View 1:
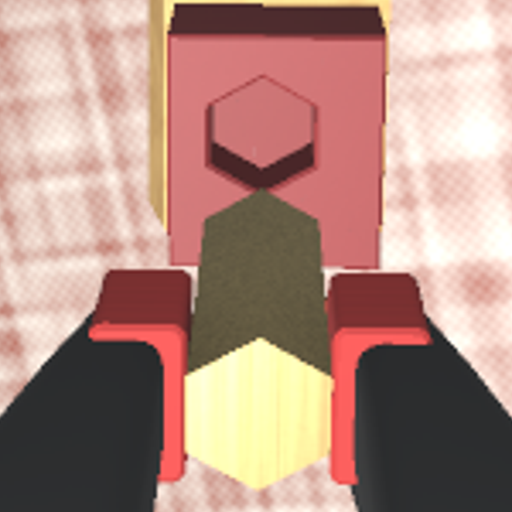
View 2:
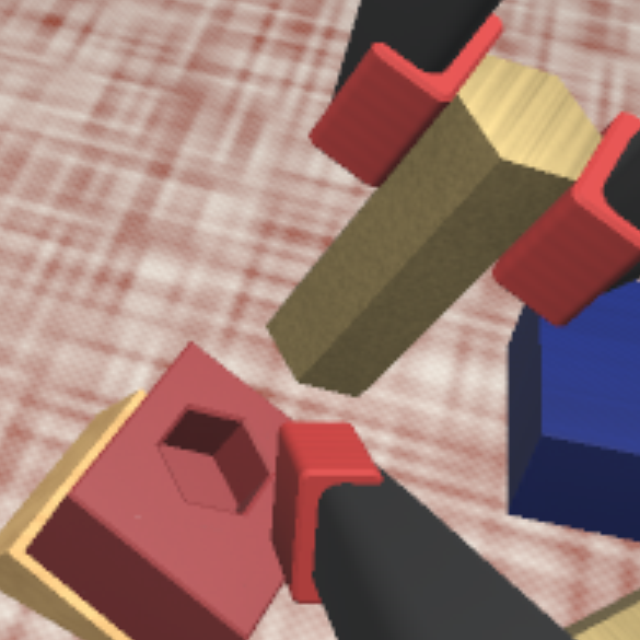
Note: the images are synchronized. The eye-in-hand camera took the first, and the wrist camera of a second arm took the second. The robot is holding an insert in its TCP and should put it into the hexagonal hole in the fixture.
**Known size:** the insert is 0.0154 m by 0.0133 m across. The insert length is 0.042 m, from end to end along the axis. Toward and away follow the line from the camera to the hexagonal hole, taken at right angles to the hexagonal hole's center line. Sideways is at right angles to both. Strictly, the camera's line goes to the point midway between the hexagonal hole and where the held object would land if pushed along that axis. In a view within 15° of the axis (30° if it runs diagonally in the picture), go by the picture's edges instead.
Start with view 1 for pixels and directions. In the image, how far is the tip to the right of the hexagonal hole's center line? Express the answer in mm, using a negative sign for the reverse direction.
0

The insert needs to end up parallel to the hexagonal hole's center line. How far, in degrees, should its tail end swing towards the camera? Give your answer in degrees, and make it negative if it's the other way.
0

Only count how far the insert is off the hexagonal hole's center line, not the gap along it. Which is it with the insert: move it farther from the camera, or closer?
Move it closer to the camera, 3 mm.

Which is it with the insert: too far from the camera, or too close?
Too far from the camera, 3 mm.
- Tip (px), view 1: [261, 250]
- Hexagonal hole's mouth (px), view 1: [262, 137]
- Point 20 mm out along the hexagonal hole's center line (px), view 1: [261, 184]
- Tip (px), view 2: [325, 342]
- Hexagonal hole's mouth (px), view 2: [216, 458]
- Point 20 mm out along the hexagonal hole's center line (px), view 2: [279, 389]
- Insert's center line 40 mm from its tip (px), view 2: [520, 127]
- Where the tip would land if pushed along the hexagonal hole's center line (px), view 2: [207, 473]
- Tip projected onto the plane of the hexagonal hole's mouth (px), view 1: [262, 157]
